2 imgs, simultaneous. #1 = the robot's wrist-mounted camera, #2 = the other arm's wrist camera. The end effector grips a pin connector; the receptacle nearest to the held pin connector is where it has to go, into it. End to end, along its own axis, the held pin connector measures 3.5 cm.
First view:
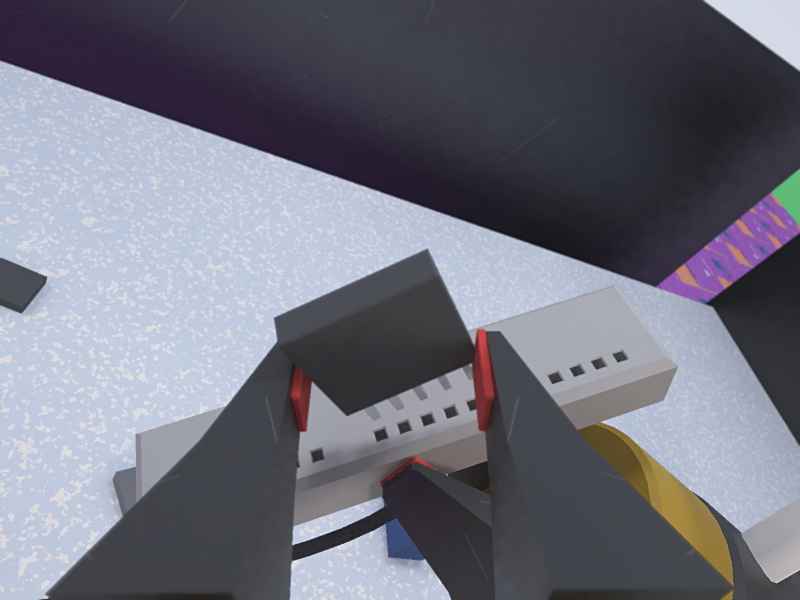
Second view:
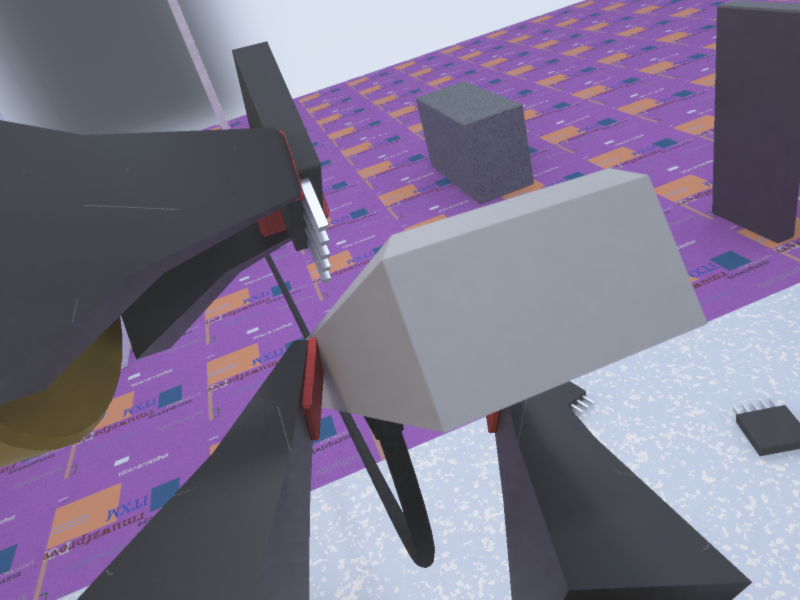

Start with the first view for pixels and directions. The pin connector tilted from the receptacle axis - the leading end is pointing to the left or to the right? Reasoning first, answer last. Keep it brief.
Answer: Leading end at (423, 396)
30 mm back along its center line: (365, 314)
If it were straight, that would be at (409, 296)
The difference has a component of 46.2 px to the left
At about 6.35 px/mm, that's 46.2 / 6.35 = 7.3 mm
Its rear end leans asin(7.3 / 30) = 14° that way, so its leading end points to the right
Answer: right

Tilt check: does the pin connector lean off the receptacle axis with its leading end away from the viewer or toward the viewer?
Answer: away

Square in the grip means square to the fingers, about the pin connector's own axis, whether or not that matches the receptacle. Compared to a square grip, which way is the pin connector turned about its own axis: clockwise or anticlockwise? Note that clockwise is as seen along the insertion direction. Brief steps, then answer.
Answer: Across its leading end, its midline runs from (372, 417) to (475, 374)
Square in the fingers, that would run from (371, 405) to (478, 387)
So it's rolled about 15° anticlockwise
Answer: anticlockwise

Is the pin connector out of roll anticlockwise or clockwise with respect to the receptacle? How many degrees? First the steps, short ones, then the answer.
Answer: Across its leading end, its midline runs from (372, 417) to (475, 374)
Matched to the receptacle, that would run from (373, 419) to (474, 372)
So it's rolled about 3° clockwise
Answer: 3° clockwise

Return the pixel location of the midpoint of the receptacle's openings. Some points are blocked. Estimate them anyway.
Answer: (427, 419)

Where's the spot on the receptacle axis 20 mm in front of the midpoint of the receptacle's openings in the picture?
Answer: (419, 364)

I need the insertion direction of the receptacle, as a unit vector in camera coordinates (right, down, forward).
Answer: [0.10, 0.65, 0.75]

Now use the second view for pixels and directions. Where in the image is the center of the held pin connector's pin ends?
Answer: (325, 256)

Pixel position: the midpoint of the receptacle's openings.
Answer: (345, 309)

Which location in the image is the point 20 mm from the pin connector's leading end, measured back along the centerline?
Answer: (286, 162)

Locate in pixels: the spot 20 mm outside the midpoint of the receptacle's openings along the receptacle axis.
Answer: (306, 198)

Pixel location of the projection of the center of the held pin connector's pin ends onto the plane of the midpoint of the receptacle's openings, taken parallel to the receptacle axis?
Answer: (344, 309)

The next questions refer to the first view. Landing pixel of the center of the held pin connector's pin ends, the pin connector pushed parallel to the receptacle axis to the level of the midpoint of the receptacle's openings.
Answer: (426, 420)
